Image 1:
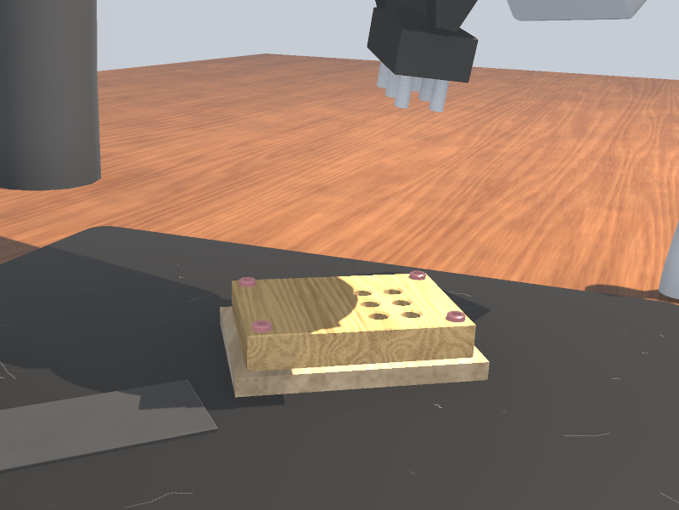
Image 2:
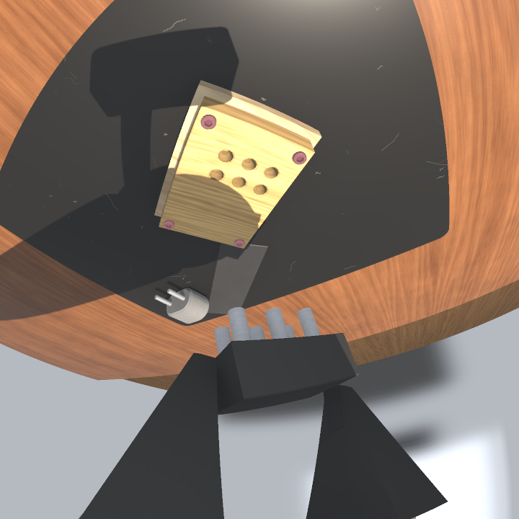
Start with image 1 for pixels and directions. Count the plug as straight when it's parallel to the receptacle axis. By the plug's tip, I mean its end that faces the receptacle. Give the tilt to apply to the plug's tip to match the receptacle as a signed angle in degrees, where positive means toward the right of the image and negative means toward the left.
+8°
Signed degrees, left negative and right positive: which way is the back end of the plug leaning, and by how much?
+8°
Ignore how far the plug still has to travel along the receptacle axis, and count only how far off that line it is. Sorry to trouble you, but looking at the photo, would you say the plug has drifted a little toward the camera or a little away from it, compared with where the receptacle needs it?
toward
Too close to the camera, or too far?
Too close.
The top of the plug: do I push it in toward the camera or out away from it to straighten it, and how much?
Out away from the camera, 7 degrees
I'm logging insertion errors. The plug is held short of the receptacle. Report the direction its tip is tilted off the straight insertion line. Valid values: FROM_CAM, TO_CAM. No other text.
FROM_CAM
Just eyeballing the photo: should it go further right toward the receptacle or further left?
It should go further left.
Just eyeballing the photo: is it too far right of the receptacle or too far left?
It's too far right.
